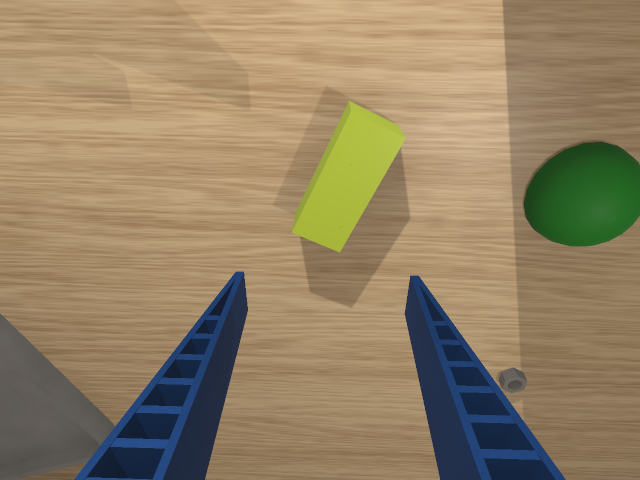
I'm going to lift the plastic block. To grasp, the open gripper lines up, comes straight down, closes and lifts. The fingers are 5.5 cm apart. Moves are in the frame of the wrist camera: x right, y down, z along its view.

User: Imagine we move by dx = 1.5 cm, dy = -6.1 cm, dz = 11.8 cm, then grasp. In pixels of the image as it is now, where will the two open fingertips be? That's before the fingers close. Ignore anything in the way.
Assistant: [304, 172] and [390, 173]

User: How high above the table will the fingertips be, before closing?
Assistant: 1.2 cm

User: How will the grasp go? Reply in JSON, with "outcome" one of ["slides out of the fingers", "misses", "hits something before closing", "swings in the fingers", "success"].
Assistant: {"outcome": "success"}

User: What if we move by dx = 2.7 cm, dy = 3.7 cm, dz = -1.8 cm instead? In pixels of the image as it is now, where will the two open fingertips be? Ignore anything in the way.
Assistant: [325, 426] and [513, 431]

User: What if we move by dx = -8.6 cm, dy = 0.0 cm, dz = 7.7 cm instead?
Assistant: [113, 272] and [214, 274]

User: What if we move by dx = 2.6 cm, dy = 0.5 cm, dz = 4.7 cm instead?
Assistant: [322, 288] and [441, 290]

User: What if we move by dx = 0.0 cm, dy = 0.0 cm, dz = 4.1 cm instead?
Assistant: [263, 279] and [386, 282]
